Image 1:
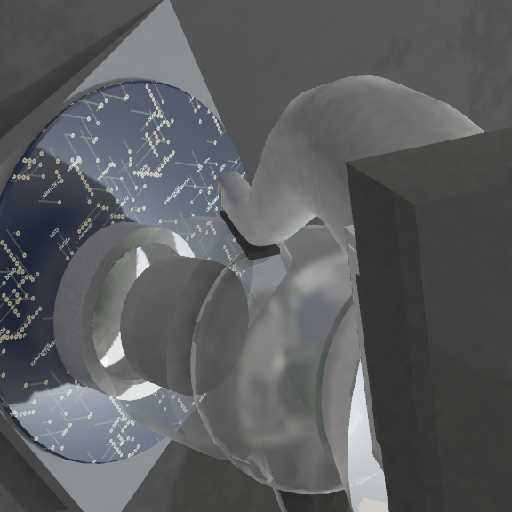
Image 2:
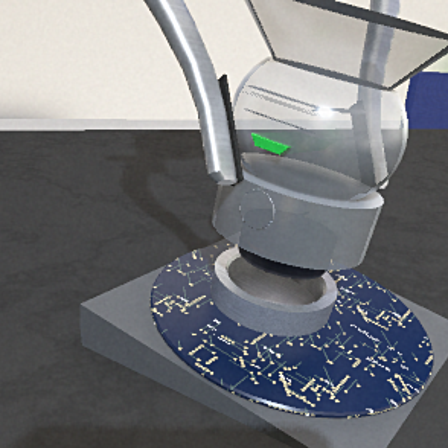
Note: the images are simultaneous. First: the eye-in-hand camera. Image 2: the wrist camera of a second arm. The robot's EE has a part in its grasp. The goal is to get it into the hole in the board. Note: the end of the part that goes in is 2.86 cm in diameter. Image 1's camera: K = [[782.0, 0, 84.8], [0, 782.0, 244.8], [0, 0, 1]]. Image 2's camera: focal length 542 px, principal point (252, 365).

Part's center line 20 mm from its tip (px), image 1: (236, 337)
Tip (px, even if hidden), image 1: (167, 319)

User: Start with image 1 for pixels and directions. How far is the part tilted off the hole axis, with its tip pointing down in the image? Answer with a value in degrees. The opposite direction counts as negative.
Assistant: 1
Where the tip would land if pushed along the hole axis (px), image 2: (277, 276)
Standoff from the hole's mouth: 6.2 mm
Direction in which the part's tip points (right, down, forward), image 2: [-0.22, 0.82, 0.53]
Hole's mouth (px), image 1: (145, 314)
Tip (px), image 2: (282, 259)
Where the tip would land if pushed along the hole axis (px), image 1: (147, 313)
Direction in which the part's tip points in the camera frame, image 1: [-0.60, -0.11, 0.79]
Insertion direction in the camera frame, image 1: [-0.67, -0.15, 0.73]
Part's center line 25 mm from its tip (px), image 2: (304, 178)
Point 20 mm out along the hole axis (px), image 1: (216, 334)

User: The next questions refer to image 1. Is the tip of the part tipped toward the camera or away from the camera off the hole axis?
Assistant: Away
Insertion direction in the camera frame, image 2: [-0.21, 0.76, 0.61]

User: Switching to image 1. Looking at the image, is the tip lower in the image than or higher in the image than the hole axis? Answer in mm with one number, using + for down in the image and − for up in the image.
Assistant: -0.2

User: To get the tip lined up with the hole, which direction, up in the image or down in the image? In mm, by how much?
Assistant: Down, 0.2 mm
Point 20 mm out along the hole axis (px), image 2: (292, 217)
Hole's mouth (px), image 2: (276, 276)
